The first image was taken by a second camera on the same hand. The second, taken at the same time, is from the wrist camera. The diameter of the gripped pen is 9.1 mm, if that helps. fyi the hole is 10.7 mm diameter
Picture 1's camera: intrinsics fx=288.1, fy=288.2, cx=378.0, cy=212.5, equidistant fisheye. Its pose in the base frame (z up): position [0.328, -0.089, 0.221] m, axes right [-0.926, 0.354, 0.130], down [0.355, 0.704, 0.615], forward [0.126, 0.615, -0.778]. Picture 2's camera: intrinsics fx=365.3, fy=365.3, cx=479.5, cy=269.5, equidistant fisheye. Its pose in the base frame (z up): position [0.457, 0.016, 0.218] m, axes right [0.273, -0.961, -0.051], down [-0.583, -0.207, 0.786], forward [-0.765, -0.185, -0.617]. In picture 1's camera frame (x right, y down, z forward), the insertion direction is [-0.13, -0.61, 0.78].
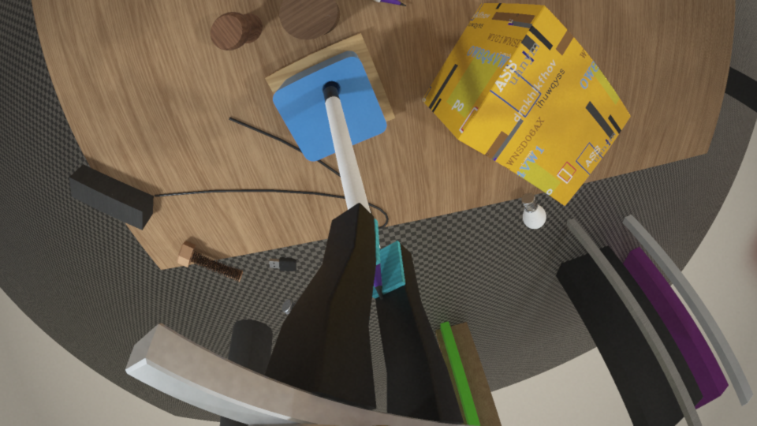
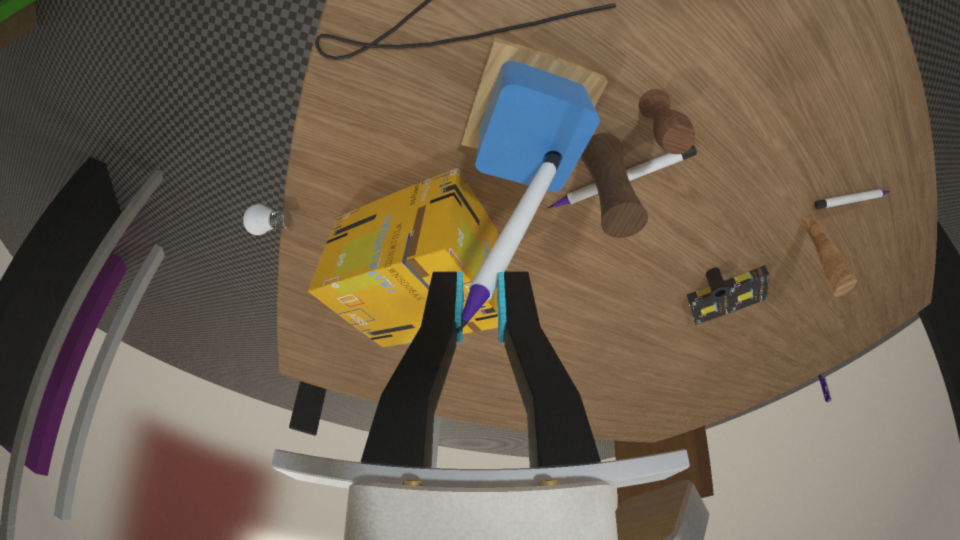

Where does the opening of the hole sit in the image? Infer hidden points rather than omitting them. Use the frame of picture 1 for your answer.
x=331, y=89
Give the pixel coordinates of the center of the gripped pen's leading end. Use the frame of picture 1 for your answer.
x=330, y=91
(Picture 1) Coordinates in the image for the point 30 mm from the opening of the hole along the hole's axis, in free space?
x=330, y=101
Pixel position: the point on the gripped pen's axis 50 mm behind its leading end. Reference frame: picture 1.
x=342, y=144
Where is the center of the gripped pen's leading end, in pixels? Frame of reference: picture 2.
x=553, y=159
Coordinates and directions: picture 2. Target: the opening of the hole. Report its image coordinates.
x=552, y=158
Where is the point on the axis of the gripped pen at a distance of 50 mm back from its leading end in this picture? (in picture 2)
x=529, y=203
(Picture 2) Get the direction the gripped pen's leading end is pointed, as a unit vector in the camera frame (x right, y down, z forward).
[0.39, -0.66, 0.65]
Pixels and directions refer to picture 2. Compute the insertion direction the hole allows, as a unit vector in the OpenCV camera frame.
[0.05, -0.79, 0.62]
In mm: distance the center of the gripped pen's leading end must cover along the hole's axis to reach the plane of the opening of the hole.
2.7 mm
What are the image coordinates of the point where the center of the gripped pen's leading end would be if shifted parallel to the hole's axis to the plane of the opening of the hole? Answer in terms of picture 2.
x=553, y=157
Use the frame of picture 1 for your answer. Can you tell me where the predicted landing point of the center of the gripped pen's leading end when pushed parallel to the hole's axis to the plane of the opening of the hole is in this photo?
x=330, y=90
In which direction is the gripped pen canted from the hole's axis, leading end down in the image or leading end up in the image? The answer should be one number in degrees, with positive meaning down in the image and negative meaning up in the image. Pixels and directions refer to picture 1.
-20
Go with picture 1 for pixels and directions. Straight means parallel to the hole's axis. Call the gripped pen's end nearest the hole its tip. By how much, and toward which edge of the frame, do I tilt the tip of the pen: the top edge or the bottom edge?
20° toward the bottom edge
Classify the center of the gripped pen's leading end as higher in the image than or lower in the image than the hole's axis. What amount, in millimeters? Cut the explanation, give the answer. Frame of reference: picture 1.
lower, 0.7 mm
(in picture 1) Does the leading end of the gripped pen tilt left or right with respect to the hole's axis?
left
